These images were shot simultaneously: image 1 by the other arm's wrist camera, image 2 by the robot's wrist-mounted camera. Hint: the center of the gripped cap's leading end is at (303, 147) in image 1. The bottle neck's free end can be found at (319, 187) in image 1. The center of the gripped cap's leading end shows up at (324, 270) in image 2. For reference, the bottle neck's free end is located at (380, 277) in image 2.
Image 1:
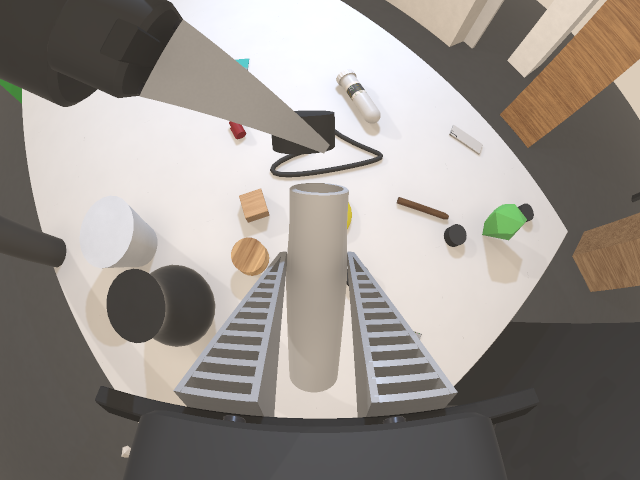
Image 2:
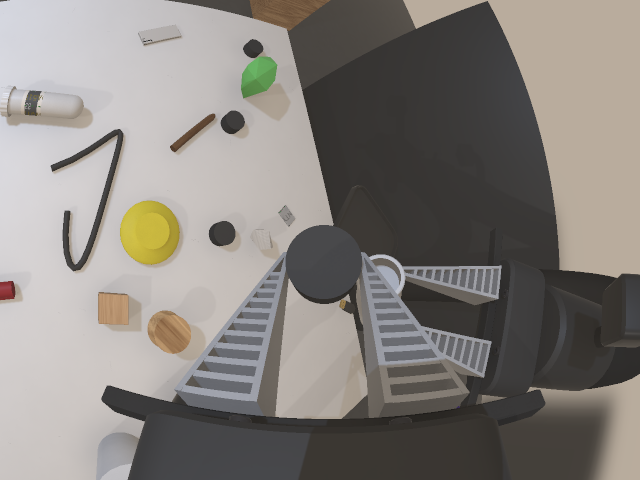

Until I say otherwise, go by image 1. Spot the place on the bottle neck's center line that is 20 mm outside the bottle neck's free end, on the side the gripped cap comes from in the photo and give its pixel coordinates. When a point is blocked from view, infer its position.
(321, 135)
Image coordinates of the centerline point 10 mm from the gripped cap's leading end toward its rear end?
(302, 125)
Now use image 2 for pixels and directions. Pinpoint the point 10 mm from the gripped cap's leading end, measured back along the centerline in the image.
(323, 264)
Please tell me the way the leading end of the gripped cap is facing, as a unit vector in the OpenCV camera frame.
[0.02, 0.33, 0.94]
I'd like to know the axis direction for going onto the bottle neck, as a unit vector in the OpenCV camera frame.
[0.16, 0.42, 0.89]
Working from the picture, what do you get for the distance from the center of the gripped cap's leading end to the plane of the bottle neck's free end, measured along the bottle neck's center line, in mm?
14.4
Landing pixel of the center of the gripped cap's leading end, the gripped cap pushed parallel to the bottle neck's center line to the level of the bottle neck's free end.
(328, 280)
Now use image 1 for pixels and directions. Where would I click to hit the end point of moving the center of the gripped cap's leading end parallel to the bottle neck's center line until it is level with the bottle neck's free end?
(303, 178)
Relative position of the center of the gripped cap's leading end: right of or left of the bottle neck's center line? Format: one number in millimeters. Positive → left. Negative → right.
6.9
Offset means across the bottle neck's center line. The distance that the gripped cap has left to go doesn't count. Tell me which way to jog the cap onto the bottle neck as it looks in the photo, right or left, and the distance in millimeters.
Right, 6.9 millimeters
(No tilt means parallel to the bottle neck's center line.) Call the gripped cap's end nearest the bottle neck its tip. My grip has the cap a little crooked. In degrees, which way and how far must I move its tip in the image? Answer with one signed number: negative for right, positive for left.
3°
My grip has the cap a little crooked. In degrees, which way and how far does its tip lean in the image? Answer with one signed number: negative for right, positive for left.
-3°
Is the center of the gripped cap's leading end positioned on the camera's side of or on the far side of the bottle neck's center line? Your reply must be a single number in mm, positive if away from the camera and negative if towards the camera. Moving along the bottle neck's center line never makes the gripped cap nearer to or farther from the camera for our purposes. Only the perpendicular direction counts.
23.0
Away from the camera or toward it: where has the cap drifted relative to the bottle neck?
Away from it
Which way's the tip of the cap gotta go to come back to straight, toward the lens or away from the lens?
Toward
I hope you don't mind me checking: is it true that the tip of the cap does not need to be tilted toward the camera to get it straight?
No
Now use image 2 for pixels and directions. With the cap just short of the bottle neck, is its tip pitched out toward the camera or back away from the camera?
Back away from the camera
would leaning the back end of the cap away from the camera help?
yes
